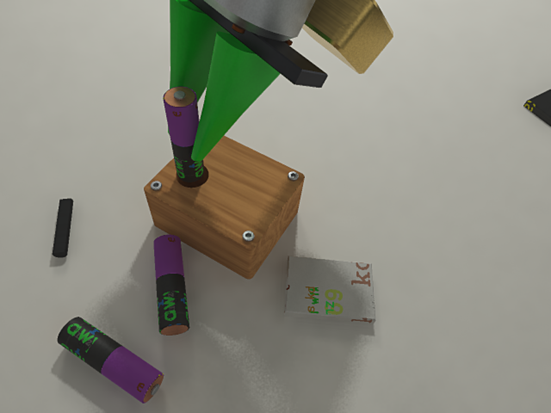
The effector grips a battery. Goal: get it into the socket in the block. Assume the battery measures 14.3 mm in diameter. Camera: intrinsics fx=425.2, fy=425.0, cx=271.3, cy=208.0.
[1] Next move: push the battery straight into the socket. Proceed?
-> Yes. It's lined up and straight, so push it straight in.
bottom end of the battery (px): (190, 172)
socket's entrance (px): (192, 174)
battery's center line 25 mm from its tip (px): (185, 138)
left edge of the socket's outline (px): (175, 176)
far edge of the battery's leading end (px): (189, 162)
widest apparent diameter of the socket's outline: 33 px
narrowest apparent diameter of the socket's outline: 25 px
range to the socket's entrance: 22.9 cm
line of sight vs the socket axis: 40°
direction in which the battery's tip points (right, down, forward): [-0.06, 0.58, 0.81]
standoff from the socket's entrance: 2.4 mm
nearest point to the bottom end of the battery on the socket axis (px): (192, 171)
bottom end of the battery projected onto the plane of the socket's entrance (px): (191, 175)
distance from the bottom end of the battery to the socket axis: 0.7 mm
